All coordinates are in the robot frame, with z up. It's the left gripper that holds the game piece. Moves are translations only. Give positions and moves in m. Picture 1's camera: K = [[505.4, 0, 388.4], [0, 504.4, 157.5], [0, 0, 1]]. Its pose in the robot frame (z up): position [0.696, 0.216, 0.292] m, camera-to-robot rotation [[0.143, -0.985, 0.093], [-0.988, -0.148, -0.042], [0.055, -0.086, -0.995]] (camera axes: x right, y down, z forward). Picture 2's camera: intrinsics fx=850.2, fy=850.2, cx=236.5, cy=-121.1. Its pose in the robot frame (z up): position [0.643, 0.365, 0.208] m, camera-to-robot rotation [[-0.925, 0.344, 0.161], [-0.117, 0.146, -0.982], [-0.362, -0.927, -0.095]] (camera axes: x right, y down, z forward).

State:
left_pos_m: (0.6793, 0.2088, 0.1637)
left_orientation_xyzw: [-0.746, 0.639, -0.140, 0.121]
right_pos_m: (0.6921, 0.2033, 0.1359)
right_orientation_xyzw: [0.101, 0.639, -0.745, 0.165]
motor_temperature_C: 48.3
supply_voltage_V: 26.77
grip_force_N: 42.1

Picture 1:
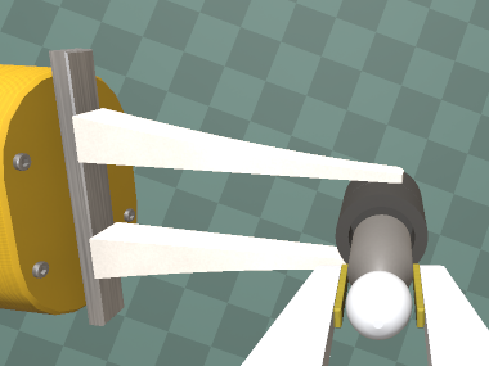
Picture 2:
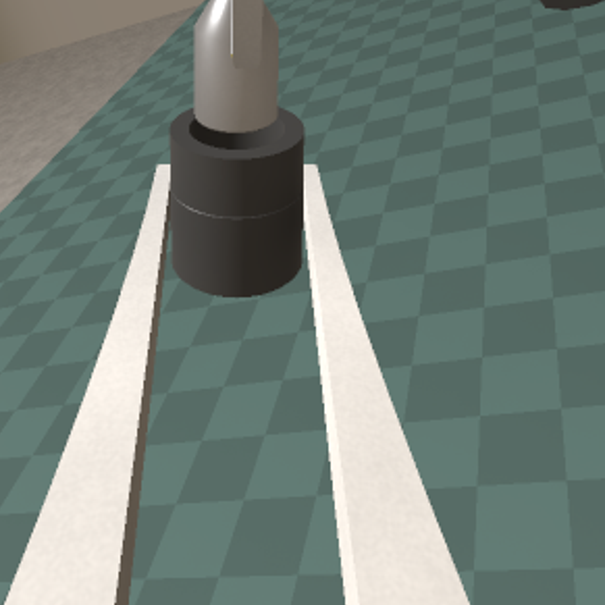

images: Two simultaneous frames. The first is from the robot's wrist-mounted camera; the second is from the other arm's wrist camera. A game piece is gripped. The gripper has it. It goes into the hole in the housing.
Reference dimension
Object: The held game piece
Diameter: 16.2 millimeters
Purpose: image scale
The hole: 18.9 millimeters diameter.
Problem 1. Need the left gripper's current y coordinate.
0.2088

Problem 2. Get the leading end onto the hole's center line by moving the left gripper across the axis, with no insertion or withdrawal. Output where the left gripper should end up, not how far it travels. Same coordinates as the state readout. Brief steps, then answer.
Now at (0.6793, 0.2088, 0.1637)
Move by (-0.0001, 0.0000, 0.0000)
x: 0.6793 - 0.0001 = 0.6792
y: 0.2088 + 0.0000 = 0.2088
z: 0.1637 + 0.0000 = 0.1637
Answer: (0.6792, 0.2088, 0.1637)
